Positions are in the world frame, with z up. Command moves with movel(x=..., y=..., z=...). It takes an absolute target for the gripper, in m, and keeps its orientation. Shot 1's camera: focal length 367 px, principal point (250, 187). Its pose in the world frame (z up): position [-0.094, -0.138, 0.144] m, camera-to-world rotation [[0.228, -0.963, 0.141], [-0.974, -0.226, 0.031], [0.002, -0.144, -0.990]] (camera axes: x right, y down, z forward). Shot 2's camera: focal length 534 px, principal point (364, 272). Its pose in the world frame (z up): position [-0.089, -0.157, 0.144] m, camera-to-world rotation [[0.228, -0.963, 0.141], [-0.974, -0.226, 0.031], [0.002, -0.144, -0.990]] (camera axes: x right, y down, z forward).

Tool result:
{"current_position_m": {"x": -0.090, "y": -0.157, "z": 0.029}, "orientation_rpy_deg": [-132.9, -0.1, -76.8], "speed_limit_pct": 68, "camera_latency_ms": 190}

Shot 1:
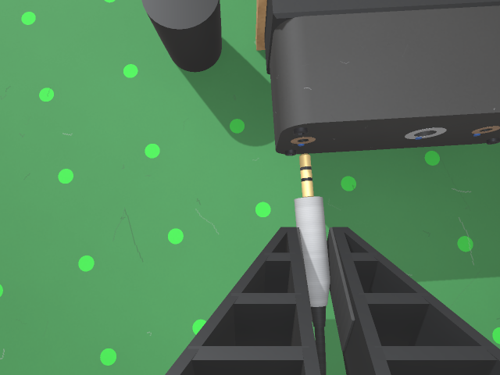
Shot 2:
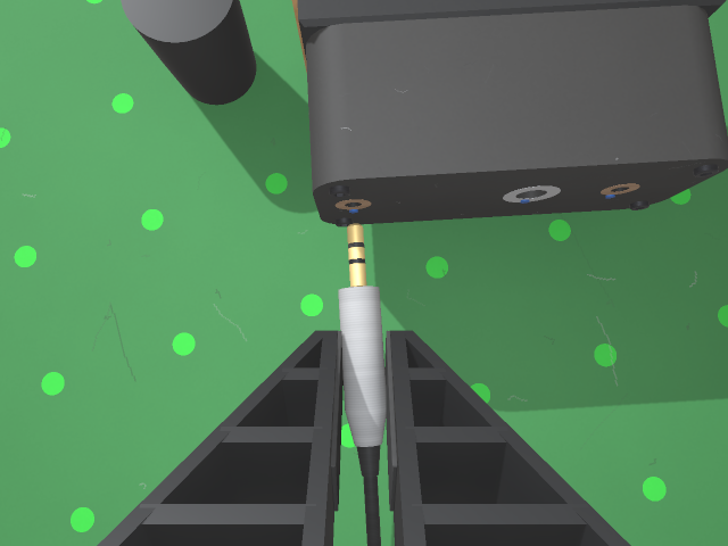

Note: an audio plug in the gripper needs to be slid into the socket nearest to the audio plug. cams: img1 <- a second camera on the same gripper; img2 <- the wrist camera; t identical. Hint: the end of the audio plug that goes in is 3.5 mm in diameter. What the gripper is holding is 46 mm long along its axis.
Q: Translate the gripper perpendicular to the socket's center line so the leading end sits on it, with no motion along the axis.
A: movel(x=-0.090, y=-0.157, z=0.029)
